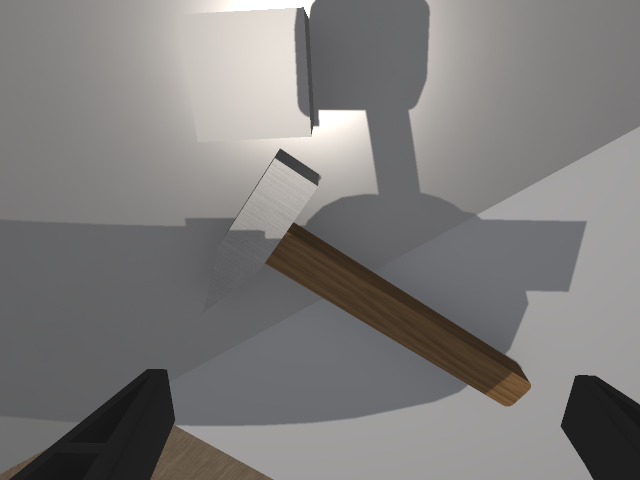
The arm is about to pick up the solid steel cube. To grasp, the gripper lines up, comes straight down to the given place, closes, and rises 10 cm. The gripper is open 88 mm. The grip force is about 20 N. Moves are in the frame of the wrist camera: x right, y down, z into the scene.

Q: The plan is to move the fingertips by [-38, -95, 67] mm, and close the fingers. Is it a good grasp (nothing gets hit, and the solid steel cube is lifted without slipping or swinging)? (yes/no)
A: yes
